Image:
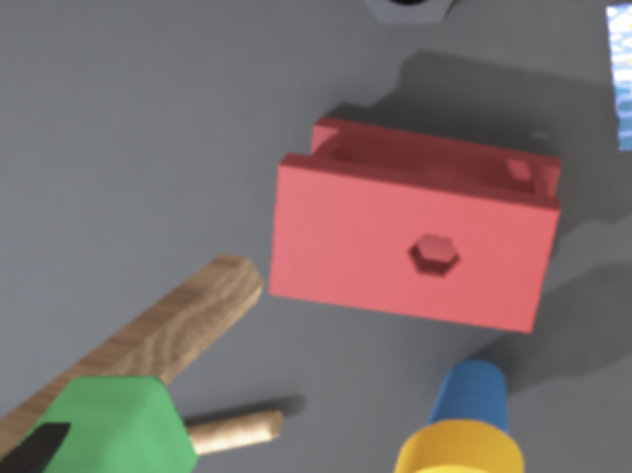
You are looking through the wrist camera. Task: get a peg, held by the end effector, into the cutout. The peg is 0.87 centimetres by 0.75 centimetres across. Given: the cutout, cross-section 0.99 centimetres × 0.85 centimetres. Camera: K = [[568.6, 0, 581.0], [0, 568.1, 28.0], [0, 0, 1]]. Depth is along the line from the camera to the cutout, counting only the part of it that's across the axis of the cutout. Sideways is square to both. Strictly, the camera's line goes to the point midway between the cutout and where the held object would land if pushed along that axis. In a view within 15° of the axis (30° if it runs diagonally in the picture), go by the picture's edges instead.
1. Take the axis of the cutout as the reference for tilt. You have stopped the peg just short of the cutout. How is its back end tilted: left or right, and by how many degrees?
Left, 13°
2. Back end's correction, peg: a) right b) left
a
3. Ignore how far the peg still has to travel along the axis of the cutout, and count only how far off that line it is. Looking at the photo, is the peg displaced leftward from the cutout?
Yes
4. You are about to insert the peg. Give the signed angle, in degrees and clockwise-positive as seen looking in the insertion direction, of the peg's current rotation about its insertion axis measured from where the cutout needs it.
-12°
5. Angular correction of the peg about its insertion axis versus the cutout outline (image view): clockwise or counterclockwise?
clockwise
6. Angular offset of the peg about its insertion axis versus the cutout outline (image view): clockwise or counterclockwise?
counterclockwise
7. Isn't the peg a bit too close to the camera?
Yes
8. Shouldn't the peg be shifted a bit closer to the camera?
No
